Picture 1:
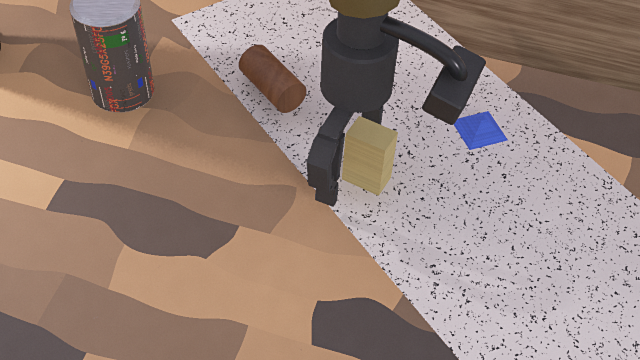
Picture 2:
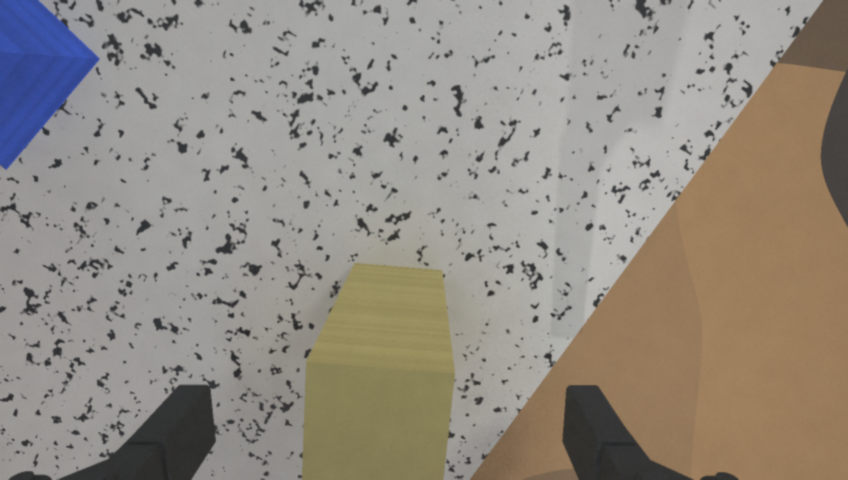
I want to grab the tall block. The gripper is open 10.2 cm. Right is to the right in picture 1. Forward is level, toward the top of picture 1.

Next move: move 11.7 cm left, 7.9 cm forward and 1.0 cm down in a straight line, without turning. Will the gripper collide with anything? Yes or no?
Yes
